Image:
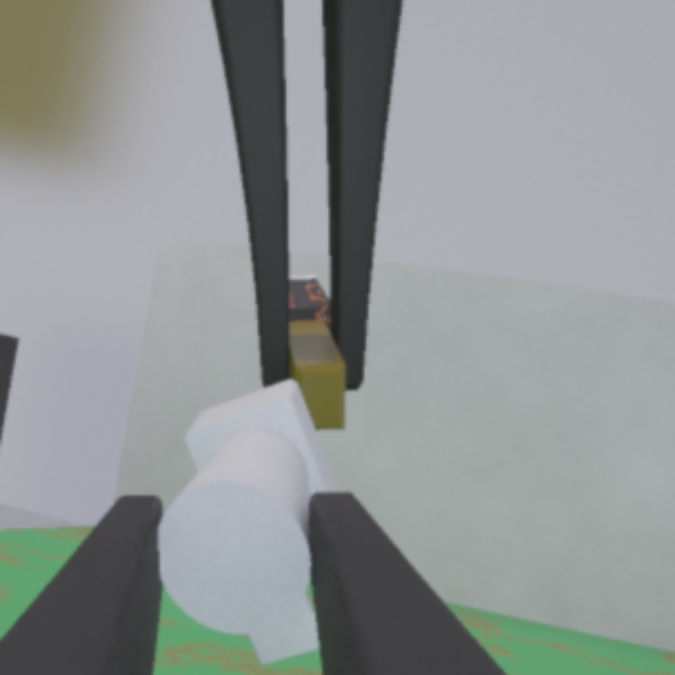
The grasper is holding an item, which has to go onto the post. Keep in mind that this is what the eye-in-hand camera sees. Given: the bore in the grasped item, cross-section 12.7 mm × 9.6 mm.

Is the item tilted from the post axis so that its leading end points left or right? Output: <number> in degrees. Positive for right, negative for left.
+7
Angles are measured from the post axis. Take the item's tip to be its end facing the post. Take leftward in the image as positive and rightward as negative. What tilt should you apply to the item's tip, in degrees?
7°
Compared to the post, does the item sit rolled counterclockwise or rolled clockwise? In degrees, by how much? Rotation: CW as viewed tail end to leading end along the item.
21° counterclockwise
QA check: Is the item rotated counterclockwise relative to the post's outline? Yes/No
Yes
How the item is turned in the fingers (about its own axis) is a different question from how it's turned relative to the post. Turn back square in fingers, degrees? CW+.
+21°
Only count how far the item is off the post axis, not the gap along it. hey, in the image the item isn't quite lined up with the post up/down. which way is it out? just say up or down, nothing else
down
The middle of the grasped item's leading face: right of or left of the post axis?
left
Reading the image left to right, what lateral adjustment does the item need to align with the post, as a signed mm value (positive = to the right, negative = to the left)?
+10.0 mm
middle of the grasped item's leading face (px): [268, 453]
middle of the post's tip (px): [320, 399]
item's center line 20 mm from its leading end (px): [253, 497]
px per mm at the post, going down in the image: 5.5
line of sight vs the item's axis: 18°
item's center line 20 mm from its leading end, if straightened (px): [273, 497]
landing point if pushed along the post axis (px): [263, 410]
